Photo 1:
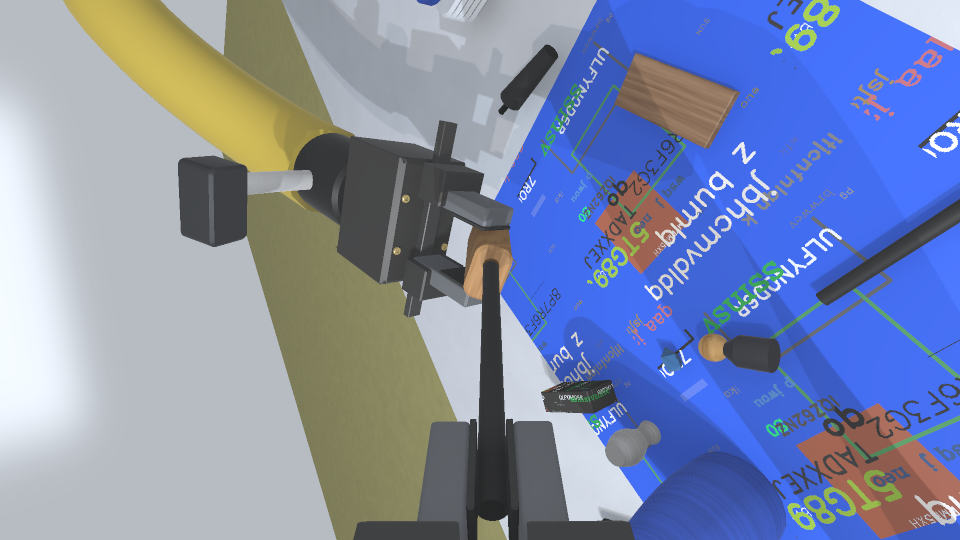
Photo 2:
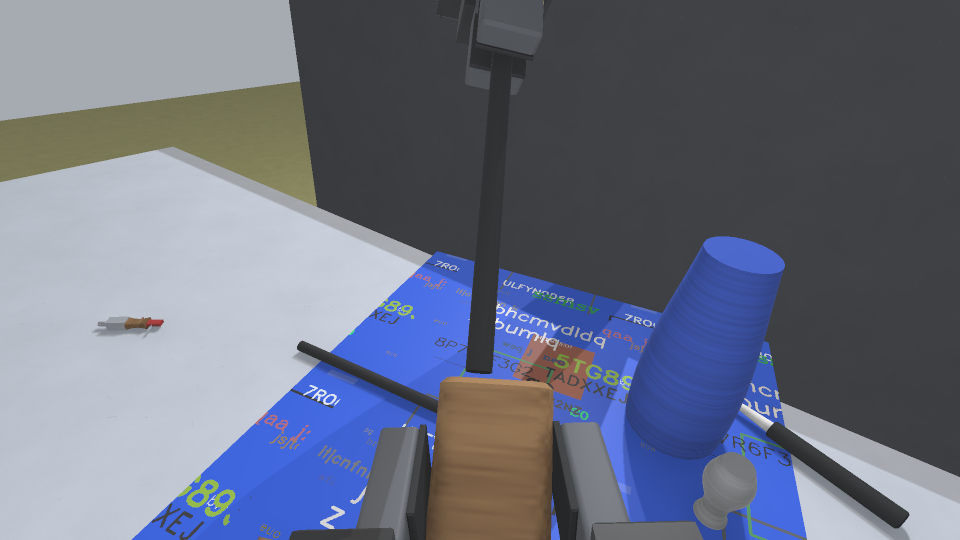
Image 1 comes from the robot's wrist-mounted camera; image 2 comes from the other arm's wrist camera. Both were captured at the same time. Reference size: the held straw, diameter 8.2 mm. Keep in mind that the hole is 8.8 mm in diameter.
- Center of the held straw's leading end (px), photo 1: [490, 268]
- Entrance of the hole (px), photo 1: [491, 266]
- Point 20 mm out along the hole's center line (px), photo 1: [491, 283]
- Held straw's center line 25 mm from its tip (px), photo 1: [491, 291]
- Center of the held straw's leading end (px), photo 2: [478, 372]
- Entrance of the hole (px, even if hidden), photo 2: [478, 381]
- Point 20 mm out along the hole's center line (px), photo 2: [483, 316]
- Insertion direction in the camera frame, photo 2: [-0.07, 0.94, -0.34]
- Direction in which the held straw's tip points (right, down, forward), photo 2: [-0.07, 0.94, -0.33]
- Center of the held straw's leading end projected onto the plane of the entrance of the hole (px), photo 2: [478, 381]
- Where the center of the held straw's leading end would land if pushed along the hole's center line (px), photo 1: [490, 265]
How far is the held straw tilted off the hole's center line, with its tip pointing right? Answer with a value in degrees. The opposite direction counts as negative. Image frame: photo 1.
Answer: 0
